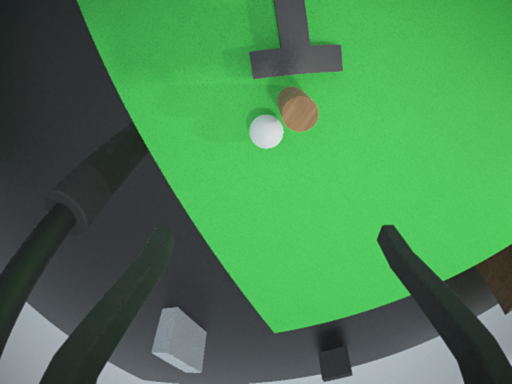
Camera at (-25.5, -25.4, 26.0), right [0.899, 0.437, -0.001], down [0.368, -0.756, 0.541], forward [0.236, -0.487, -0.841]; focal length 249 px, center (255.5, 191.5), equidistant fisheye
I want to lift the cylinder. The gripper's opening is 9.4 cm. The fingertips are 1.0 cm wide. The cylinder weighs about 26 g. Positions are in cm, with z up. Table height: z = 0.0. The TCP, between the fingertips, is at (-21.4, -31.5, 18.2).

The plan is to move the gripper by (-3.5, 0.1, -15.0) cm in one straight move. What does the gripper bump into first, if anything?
The cylinder
